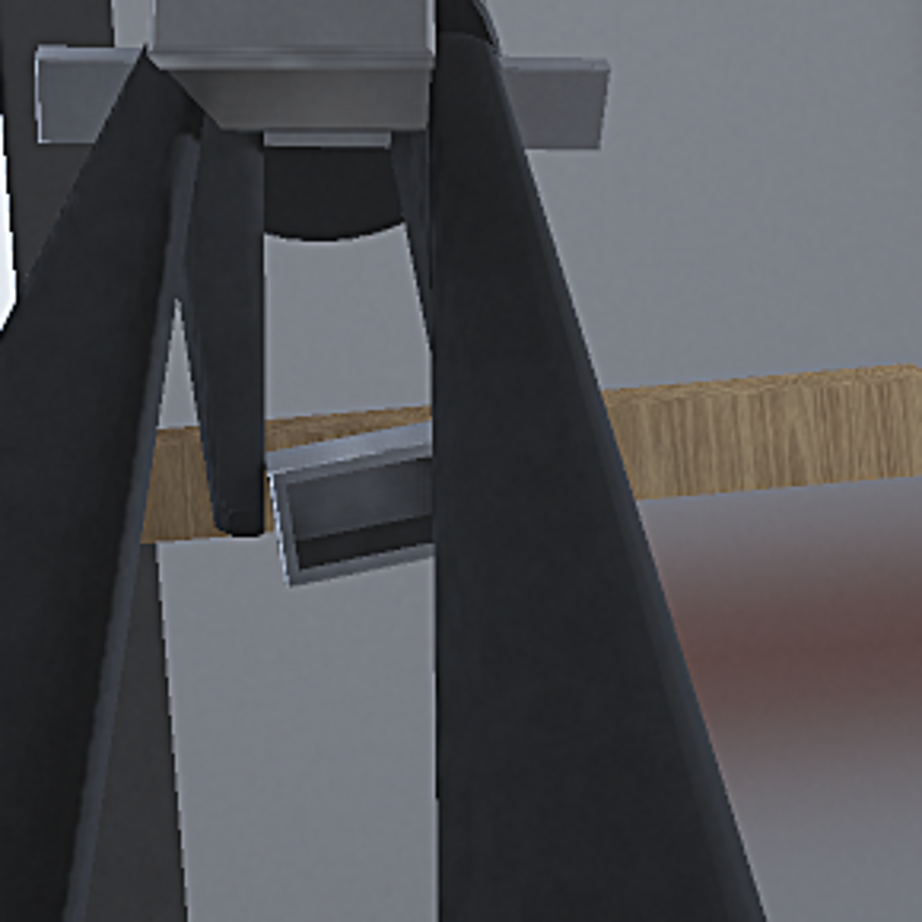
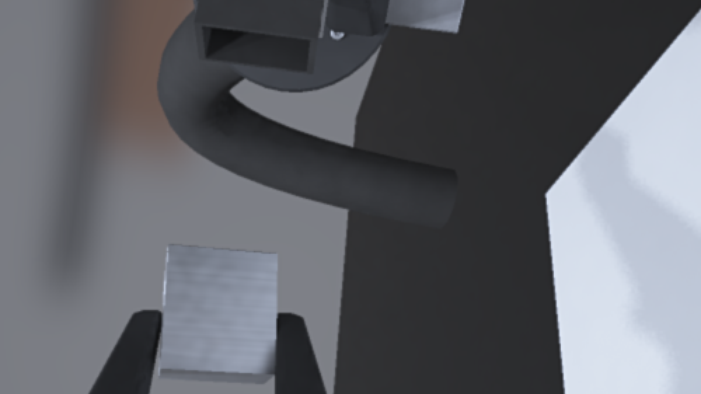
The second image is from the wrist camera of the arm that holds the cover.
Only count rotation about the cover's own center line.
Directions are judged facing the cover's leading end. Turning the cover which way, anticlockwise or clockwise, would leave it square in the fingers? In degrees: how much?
Clockwise, 10°
